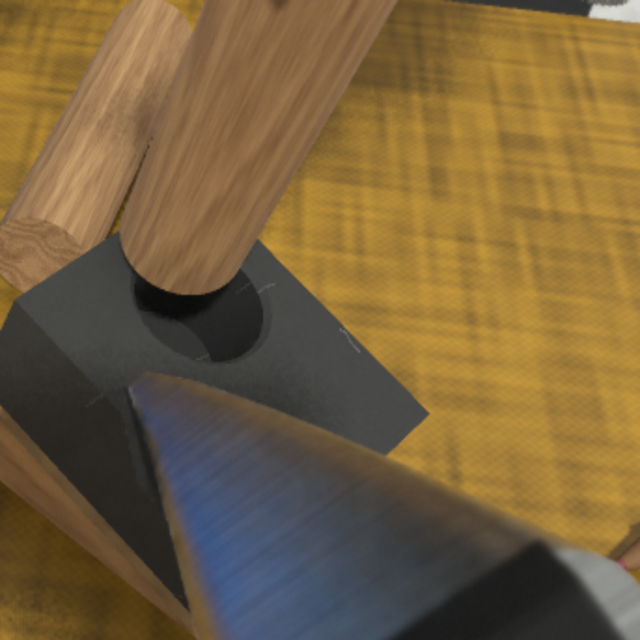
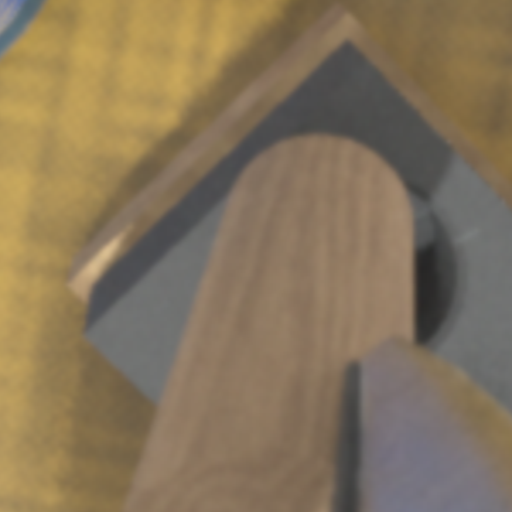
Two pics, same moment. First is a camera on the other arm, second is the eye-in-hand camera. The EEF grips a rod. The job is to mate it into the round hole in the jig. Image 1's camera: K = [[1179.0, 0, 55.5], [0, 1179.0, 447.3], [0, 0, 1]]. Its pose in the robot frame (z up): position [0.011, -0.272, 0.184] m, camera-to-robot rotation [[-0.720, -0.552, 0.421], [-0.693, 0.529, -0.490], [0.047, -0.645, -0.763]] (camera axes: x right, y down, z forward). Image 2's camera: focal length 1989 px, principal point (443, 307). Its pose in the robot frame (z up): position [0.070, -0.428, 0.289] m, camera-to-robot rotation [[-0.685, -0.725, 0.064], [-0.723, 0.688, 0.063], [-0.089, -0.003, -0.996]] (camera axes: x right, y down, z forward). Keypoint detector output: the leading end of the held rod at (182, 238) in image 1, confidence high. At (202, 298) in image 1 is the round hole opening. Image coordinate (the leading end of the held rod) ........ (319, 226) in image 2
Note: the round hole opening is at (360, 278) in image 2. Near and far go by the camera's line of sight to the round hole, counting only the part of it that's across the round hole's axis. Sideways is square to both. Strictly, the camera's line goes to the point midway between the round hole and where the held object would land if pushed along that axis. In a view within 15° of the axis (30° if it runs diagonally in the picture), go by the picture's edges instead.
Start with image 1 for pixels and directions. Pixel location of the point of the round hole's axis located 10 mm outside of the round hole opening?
(224, 266)

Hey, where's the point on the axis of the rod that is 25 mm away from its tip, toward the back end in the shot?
(223, 153)

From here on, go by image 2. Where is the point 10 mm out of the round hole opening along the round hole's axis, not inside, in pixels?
(368, 296)

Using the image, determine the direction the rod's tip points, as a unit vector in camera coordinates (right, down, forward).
[-0.01, -0.31, 0.95]

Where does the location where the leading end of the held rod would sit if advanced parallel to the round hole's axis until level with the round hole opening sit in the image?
(315, 217)

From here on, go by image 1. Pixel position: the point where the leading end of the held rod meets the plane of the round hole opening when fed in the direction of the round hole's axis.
(170, 257)

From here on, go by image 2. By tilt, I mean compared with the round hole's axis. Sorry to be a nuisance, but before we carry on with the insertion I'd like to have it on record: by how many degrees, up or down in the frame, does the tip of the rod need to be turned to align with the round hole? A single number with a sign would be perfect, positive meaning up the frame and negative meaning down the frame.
-5°

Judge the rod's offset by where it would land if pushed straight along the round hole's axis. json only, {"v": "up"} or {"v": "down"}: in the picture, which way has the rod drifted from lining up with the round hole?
{"v": "up"}

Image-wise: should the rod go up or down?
Down

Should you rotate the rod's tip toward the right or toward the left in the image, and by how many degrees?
Toward the left, 7°

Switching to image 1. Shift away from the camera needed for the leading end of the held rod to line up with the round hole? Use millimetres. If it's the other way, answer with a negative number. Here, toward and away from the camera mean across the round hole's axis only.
-4.0

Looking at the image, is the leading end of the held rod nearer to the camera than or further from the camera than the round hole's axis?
Further

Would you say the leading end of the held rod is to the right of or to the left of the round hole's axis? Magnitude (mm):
8.8 mm left

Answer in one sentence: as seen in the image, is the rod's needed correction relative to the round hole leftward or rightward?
Its needed correction is rightward.
